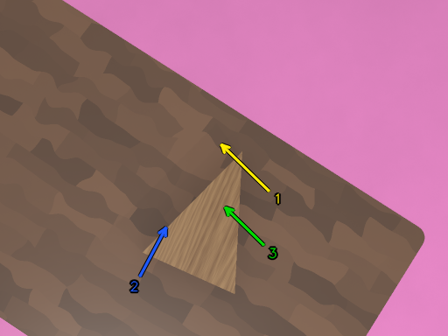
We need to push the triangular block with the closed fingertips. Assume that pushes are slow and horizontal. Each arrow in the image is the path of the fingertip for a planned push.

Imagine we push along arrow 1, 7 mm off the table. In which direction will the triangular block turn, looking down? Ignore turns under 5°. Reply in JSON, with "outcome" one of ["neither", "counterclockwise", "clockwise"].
{"outcome": "counterclockwise"}
